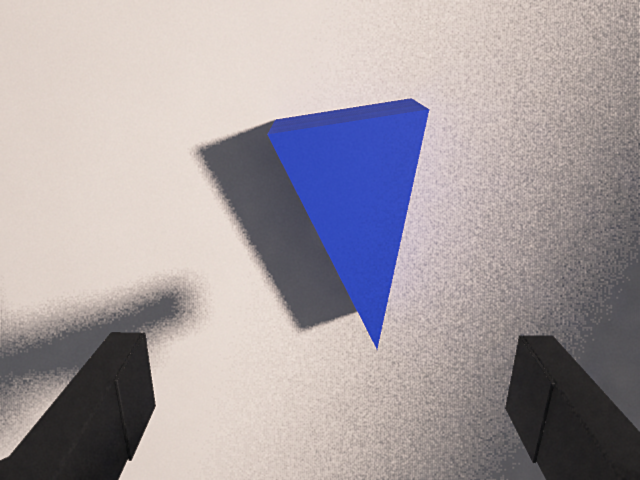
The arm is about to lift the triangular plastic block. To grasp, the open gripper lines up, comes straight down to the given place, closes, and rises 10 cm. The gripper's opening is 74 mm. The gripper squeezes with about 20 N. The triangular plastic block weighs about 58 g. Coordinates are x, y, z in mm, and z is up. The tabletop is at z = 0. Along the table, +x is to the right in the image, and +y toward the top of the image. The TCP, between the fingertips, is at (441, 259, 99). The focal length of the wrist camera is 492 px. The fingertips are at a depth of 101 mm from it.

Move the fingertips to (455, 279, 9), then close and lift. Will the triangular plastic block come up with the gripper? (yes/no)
yes

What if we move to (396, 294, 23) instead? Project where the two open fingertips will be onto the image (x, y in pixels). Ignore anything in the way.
(74, 132) and (304, 135)

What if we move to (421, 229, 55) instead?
(144, 362) and (382, 364)

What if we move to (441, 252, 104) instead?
(148, 414) and (514, 416)

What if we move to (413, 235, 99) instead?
(38, 458) and (370, 460)

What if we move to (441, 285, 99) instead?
(132, 250) and (532, 254)

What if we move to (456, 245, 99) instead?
(231, 424) and (573, 427)

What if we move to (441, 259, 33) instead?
(214, 245) and (438, 247)
